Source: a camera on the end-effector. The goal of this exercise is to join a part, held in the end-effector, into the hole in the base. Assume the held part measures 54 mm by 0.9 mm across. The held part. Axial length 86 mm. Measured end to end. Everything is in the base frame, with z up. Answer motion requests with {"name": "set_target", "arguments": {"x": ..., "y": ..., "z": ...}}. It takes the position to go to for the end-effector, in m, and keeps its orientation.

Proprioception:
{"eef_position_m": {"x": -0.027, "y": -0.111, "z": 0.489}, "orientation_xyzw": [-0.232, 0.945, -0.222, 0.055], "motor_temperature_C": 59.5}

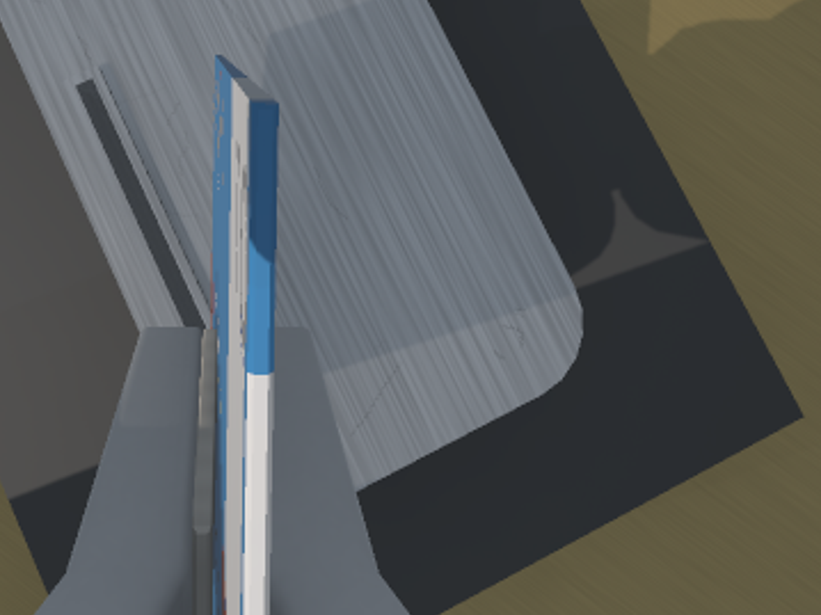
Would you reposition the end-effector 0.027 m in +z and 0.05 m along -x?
{"name": "set_target", "arguments": {"x": -0.077, "y": -0.111, "z": 0.516}}
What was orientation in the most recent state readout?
[-0.232, 0.945, -0.222, 0.055]
